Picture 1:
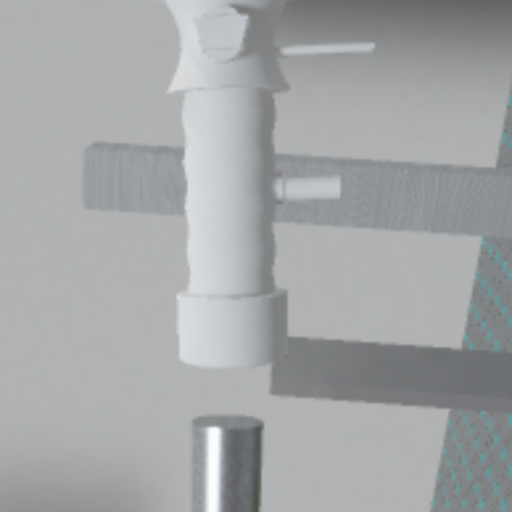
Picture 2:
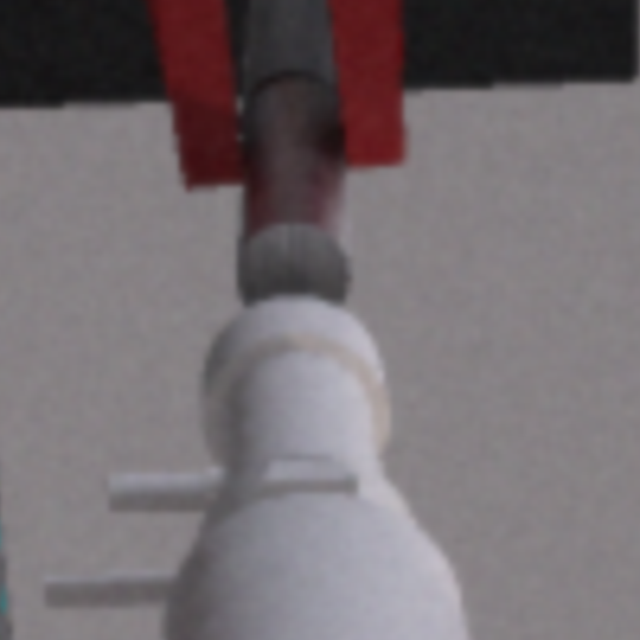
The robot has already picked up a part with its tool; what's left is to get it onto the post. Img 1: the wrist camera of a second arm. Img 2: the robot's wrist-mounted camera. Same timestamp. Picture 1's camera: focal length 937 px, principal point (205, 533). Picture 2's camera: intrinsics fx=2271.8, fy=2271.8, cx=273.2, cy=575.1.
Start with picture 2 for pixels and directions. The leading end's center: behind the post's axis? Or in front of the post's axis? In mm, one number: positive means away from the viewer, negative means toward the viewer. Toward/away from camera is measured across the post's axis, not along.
+5

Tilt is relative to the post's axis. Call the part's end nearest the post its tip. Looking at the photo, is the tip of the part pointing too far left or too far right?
It's pointing too far left.

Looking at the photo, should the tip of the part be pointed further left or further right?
It should be pointed further right.

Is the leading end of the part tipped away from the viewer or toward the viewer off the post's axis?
away

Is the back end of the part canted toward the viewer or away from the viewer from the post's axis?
toward

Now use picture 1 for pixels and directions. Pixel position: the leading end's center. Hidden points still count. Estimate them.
(233, 358)

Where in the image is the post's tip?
(227, 421)

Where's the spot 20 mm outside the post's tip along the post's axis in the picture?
(231, 249)

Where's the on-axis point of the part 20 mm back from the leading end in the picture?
(230, 187)

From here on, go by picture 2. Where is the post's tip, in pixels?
(293, 277)

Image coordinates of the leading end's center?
(292, 380)

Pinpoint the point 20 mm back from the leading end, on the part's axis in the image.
(301, 490)

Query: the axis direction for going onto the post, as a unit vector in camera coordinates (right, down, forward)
[0.01, -0.49, 0.87]

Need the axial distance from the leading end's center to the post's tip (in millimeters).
7

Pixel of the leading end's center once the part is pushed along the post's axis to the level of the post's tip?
(292, 343)

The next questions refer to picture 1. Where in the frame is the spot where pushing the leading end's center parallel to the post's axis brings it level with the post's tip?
(232, 413)

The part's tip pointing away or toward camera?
away

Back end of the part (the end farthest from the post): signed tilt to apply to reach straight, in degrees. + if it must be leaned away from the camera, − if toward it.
3.0°
